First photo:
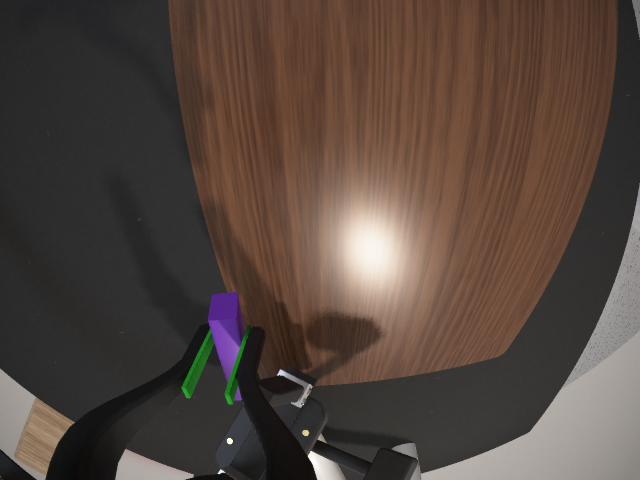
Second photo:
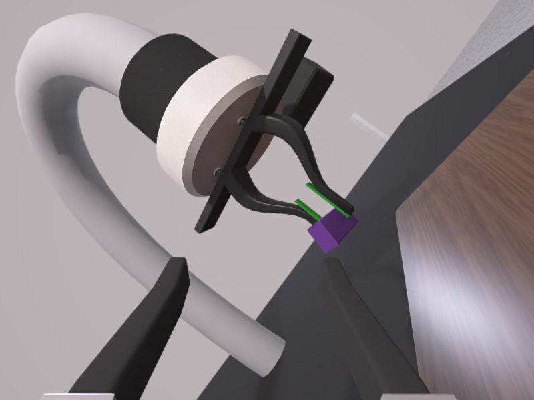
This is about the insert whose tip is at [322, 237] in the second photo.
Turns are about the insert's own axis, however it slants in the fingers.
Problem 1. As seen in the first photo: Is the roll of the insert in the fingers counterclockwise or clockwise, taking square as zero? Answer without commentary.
Counterclockwise

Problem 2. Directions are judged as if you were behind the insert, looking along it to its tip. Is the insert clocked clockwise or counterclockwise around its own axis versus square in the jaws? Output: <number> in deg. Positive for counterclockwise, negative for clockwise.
14

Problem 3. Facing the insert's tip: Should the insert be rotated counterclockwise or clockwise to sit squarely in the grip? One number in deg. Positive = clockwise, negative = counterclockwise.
-14

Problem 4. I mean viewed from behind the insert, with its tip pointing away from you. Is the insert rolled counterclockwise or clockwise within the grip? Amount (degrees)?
Counterclockwise, 14°
